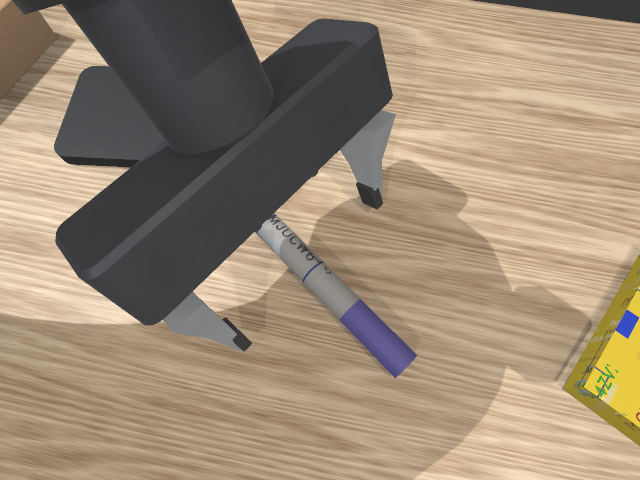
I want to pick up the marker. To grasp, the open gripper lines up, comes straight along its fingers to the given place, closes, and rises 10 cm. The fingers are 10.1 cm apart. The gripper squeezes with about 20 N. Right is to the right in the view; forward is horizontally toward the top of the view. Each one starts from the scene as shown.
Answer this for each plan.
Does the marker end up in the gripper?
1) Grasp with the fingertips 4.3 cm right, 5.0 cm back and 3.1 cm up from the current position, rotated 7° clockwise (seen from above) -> No
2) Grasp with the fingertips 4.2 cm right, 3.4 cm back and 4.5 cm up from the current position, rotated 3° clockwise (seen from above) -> No
